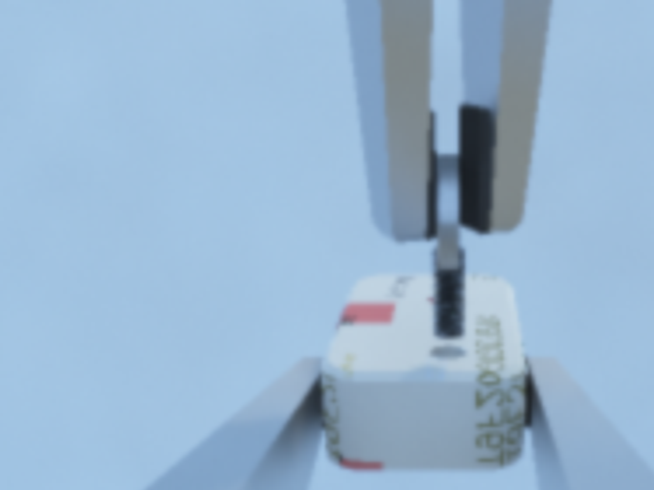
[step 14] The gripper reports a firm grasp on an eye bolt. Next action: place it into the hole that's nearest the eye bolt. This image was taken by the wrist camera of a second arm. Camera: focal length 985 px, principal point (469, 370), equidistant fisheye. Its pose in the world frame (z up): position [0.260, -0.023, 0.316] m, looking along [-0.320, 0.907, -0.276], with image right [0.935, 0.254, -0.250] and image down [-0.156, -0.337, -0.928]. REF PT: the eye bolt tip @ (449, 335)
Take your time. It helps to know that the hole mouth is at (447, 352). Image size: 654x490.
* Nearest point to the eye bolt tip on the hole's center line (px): (447, 324)
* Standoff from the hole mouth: 4.6 mm
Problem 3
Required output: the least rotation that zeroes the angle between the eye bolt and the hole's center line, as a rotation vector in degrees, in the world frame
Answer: [0, 0, 0]
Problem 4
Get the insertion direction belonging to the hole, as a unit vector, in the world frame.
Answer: [-0.26, 0.00, -0.97]
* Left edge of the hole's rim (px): (428, 352)
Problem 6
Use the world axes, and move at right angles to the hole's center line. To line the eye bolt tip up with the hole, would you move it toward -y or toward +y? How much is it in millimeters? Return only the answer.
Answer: +y, 5.1 mm
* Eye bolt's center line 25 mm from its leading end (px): (448, 169)
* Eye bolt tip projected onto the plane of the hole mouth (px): (449, 363)
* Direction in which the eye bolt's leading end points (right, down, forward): [0.00, 0.94, 0.35]
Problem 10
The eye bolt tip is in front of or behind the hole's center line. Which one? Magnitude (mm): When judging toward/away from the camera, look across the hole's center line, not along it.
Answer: In front, 5.4 mm
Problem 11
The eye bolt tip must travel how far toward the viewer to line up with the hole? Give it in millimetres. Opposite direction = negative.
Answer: -5.4
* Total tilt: 0.0°
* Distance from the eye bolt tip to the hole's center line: 5.4 mm
